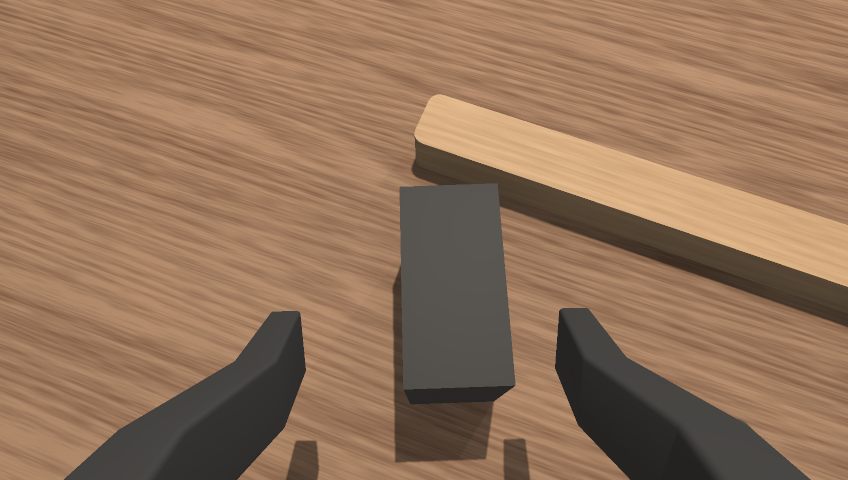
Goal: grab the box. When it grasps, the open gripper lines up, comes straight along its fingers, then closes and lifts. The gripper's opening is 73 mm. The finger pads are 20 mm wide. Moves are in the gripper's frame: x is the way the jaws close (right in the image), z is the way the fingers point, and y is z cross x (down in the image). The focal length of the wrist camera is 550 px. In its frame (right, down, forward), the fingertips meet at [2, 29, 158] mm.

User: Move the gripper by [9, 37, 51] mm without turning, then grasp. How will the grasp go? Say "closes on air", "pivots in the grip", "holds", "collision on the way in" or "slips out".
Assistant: holds
